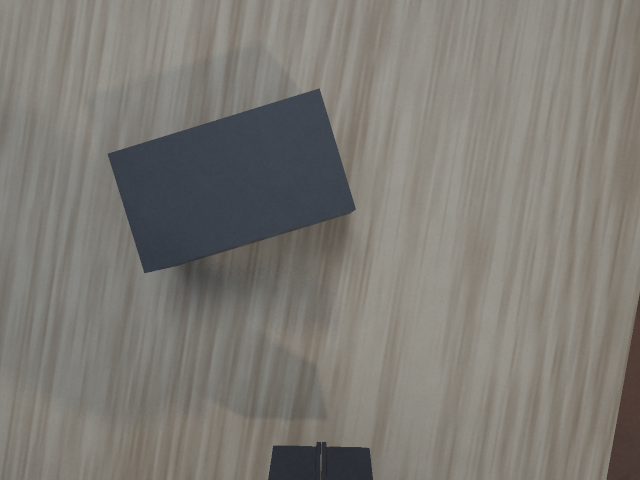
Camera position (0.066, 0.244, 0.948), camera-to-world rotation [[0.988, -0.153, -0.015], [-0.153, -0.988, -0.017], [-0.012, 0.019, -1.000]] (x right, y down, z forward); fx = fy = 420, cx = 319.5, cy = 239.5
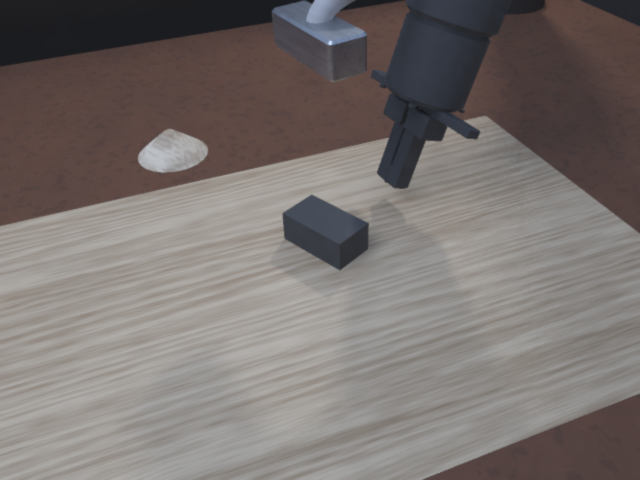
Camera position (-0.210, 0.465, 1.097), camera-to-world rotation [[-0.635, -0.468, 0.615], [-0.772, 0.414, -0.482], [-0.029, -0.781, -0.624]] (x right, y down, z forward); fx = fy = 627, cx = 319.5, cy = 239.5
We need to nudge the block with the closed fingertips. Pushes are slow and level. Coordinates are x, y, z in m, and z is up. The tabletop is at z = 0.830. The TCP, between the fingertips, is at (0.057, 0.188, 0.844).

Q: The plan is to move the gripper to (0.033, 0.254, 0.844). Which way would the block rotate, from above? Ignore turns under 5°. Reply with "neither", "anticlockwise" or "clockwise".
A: clockwise

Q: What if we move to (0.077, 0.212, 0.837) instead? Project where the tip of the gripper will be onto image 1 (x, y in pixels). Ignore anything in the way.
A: (384, 347)

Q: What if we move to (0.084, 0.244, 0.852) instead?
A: (404, 220)

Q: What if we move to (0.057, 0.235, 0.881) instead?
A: (273, 296)
